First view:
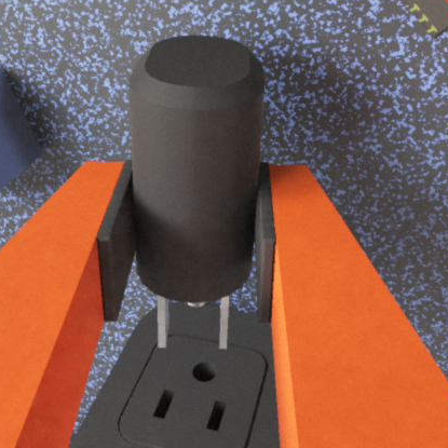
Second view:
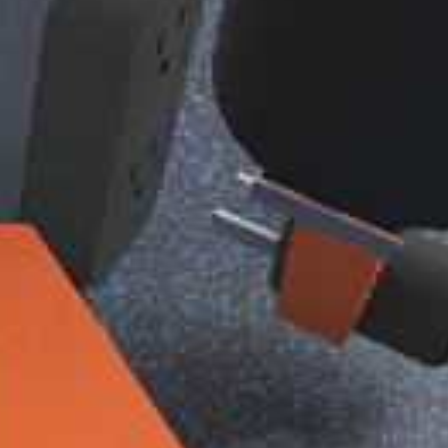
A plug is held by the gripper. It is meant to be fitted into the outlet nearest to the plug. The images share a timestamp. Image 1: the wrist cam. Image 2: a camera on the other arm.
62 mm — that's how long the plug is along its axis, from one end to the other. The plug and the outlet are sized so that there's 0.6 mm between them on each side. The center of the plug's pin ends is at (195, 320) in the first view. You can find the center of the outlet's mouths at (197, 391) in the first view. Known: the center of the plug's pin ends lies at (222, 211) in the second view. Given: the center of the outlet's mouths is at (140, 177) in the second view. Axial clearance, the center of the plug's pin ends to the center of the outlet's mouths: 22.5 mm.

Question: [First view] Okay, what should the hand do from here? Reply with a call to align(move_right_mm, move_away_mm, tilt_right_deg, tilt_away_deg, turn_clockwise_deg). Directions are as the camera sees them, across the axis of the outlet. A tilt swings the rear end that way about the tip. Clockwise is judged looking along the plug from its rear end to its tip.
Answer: align(0.0, -0.1, -2, 1, 14)
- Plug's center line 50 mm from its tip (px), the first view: (198, 117)
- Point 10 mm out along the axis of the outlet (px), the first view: (196, 360)
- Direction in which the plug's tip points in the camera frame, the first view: [-0.05, 0.89, 0.45]
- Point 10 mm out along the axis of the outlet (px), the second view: (176, 192)
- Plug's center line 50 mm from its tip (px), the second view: (419, 298)
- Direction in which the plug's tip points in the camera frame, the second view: [-0.82, -0.38, 0.42]
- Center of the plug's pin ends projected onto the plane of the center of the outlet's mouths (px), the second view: (139, 177)
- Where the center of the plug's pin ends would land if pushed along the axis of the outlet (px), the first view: (197, 390)
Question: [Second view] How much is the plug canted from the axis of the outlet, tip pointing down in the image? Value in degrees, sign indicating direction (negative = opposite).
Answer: -1
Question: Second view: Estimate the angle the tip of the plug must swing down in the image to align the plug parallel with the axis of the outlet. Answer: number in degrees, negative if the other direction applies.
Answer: 1
